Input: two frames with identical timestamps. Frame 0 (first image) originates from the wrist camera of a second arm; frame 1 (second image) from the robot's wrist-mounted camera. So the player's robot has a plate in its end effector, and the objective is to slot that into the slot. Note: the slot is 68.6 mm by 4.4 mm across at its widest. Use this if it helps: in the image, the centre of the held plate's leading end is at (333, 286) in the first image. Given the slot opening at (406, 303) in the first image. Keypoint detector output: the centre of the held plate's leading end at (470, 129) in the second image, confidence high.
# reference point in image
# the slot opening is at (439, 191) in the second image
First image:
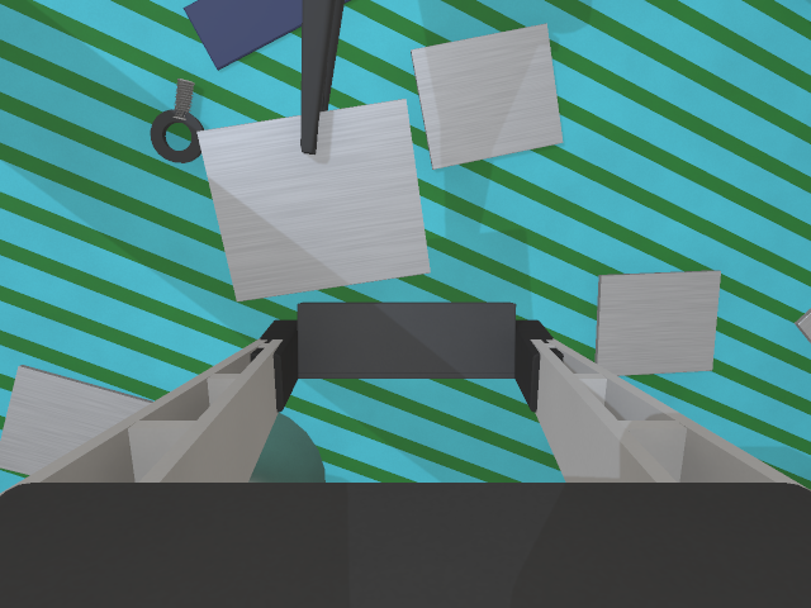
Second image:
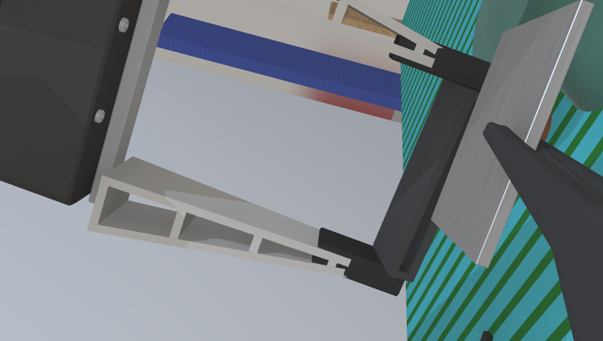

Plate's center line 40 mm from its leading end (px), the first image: (311, 169)
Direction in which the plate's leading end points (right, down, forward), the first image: [0.15, 0.96, 0.26]
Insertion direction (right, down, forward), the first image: [0.00, 1.00, 0.06]
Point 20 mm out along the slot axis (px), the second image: (460, 212)
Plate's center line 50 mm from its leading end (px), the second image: (523, 136)
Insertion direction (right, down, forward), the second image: [-0.11, -0.31, 0.94]
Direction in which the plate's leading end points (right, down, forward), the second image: [0.03, -0.11, 0.99]
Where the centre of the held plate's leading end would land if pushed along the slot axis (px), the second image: (463, 125)
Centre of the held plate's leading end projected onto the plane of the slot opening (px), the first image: (334, 303)
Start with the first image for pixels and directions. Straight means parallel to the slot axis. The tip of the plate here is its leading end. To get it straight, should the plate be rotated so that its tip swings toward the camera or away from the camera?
Toward the camera
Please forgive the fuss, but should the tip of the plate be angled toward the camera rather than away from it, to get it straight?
Yes
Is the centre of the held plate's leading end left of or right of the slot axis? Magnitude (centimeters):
Left, 2.52 cm
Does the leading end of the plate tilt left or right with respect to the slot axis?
Right
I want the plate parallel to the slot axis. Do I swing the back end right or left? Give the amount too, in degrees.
Right, 9°
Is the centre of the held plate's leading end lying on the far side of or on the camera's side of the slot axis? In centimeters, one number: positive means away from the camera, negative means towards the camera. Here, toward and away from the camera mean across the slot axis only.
-0.04
